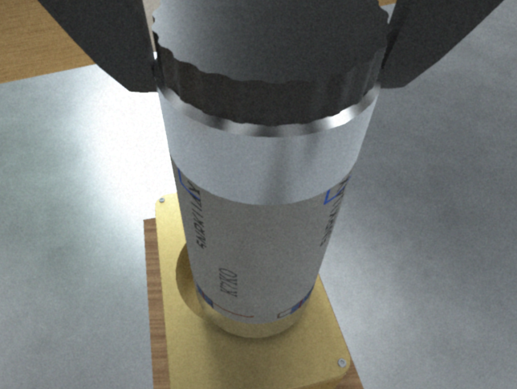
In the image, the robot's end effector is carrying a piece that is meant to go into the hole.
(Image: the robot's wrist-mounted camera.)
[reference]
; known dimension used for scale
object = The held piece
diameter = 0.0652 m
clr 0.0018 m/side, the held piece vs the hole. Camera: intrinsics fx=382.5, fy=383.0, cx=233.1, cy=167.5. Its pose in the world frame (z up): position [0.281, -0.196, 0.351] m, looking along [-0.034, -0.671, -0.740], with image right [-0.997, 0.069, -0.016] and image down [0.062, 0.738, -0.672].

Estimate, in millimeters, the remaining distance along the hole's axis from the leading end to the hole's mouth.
3 mm

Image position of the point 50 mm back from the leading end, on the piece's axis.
(255,230)

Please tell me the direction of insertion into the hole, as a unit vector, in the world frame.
[0.00, 0.00, -1.00]

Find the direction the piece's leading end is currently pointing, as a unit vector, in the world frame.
[0.01, -0.01, -1.00]

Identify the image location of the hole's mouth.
(234,267)

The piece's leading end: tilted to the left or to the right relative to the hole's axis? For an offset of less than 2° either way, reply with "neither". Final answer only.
neither

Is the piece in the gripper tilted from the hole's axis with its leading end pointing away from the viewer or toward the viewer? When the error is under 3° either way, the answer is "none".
none

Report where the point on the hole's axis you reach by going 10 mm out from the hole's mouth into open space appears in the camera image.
(234,259)

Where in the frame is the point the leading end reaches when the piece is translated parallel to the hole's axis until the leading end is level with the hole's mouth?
(252,281)

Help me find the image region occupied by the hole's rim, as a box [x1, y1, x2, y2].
[175, 219, 293, 327]

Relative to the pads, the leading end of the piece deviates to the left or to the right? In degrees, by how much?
0°

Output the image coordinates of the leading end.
(252,278)

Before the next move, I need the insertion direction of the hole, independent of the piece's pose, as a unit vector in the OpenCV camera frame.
[0.02, 0.67, 0.74]

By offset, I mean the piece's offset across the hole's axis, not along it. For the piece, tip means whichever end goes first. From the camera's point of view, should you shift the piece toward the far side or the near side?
The far side

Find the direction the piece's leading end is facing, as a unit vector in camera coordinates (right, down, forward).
[0.01, 0.67, 0.74]

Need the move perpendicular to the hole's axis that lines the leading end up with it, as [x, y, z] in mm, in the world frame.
[9.8, -9.5, 0.0]
